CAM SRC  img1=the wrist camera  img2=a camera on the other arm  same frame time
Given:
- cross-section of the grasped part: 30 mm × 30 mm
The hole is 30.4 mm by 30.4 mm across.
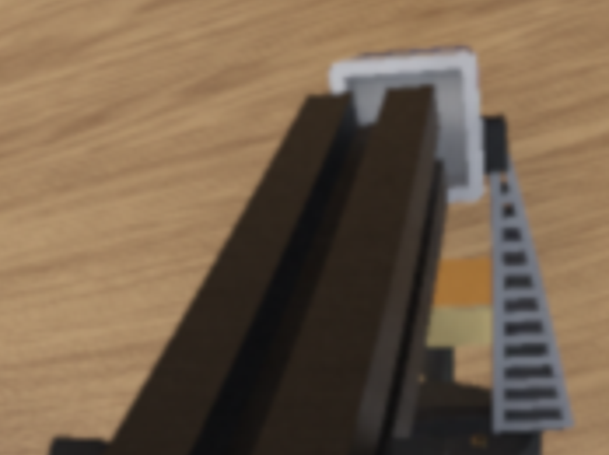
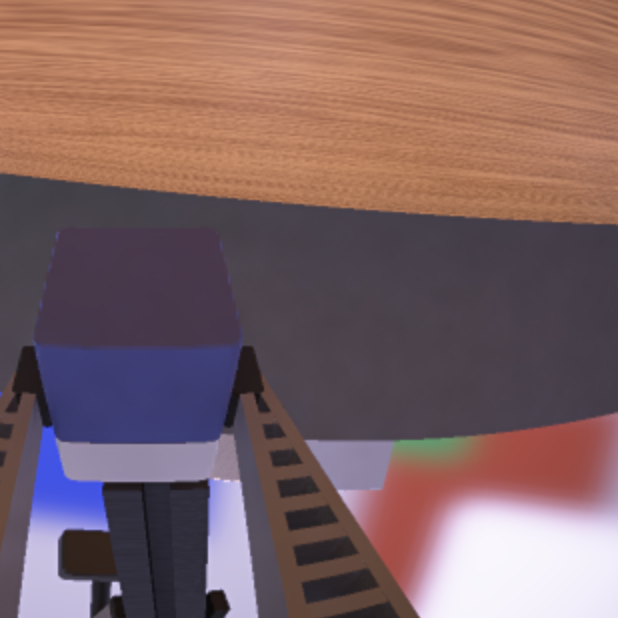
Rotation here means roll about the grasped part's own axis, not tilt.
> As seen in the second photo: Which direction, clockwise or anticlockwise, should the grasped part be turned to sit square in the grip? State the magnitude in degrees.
12° anticlockwise
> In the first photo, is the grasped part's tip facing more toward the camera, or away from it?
Away
